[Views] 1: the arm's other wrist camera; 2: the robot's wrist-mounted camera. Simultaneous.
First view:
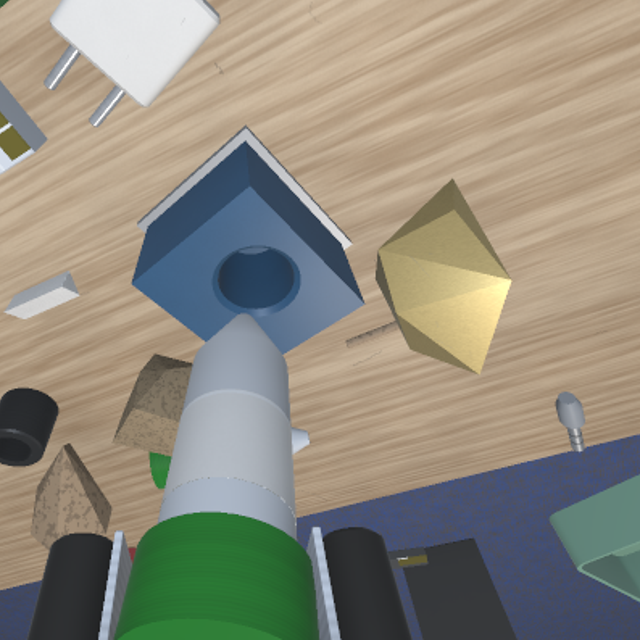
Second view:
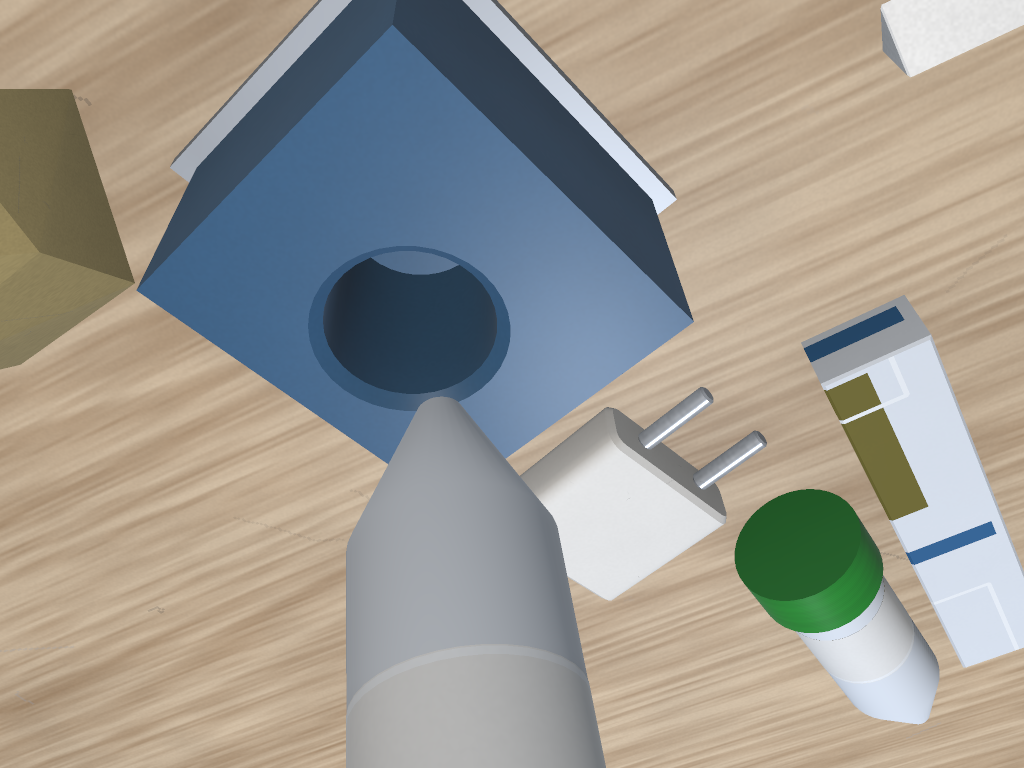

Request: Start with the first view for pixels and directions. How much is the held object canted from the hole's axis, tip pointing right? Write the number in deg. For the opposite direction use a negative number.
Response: 4

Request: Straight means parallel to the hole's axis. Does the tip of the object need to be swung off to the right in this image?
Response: No.

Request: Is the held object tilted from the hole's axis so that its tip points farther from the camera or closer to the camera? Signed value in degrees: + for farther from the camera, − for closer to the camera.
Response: 7

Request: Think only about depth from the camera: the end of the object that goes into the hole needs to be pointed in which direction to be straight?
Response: Toward the camera

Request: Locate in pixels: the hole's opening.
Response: [256, 283]

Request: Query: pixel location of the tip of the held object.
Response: [244, 321]

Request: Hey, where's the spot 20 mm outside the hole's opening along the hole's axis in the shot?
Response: [259, 321]

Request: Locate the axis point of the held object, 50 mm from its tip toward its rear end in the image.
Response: [232, 455]

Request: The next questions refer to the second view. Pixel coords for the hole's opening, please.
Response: [410, 333]

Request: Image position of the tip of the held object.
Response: [439, 413]

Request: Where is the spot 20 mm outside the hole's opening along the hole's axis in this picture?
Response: [404, 417]

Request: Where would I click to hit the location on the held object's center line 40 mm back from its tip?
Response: [467, 679]

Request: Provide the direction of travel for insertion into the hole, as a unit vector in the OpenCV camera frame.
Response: [-0.05, -0.61, 0.79]

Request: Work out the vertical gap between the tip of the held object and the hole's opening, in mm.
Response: 20 mm

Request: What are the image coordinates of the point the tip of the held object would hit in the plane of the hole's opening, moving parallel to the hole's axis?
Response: [441, 330]

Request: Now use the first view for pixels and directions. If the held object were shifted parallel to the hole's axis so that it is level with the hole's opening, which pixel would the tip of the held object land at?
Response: [242, 283]
